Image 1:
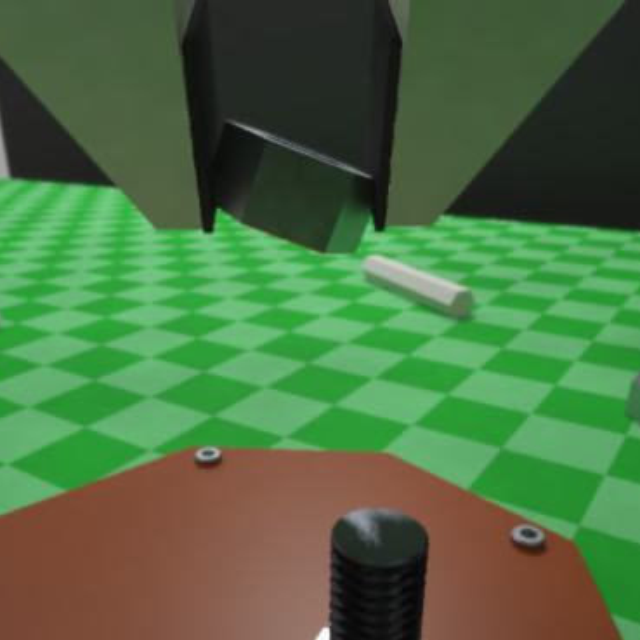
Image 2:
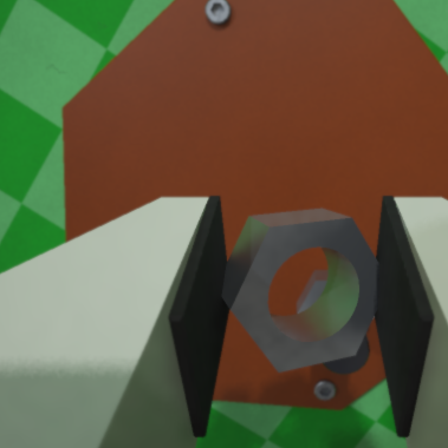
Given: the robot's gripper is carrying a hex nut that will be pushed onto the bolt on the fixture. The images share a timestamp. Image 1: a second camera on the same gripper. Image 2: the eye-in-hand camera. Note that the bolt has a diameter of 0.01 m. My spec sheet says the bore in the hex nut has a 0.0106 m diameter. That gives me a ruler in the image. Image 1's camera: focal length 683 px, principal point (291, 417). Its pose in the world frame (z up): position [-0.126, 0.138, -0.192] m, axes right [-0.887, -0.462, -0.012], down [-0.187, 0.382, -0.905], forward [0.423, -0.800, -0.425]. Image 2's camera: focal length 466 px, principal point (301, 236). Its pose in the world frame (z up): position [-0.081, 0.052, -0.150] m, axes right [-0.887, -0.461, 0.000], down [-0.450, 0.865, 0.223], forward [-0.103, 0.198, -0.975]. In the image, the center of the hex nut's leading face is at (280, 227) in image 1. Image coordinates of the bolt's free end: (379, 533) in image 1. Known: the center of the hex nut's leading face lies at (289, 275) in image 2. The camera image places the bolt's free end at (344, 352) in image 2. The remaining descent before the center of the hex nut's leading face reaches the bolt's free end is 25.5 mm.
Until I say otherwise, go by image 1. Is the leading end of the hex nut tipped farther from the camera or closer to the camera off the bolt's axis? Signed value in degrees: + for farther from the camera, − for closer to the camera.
-3
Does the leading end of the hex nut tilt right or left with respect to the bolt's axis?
left
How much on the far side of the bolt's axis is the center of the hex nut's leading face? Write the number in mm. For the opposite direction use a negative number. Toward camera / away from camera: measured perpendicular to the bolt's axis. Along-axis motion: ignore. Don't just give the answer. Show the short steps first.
Image 1: leading end at (280, 227), bolt at (379, 533)
Image 2: leading end at (289, 275), bolt at (344, 352)
Let g be the gap along the axis, d the offset away from image 1's camera, and s the offset to the right in image 1
s ≈ -10.8 mm
In image 1 it looks 33.3 mm out along the axis: 0.82 g + 0.56 d + 0.05 s = 33.3
In image 2 it looks -10.3 mm out along the axis: 0.46 g - 0.86 d + 0.22 s = -10.3
Solving: g = 25.6 mm, d = 22.9 mm
So: 22.9
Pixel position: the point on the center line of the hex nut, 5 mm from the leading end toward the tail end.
(295, 183)
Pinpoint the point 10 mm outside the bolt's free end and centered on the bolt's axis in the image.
(384, 442)
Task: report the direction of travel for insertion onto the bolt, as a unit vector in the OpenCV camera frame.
[0.01, 0.91, 0.43]
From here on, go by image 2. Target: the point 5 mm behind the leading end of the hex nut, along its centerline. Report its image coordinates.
(303, 286)
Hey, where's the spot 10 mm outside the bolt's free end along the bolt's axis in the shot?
(349, 379)
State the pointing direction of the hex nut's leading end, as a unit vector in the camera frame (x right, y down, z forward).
[-0.35, -0.18, 0.92]
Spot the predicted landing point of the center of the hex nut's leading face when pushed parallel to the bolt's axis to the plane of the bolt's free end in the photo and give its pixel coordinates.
(292, 231)
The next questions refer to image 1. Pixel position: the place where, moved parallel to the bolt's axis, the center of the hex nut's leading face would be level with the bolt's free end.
(284, 429)
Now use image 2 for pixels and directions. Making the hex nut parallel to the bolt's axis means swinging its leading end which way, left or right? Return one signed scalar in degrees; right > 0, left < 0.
21
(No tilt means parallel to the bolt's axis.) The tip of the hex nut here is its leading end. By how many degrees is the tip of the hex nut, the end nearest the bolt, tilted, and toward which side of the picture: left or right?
21° to the left
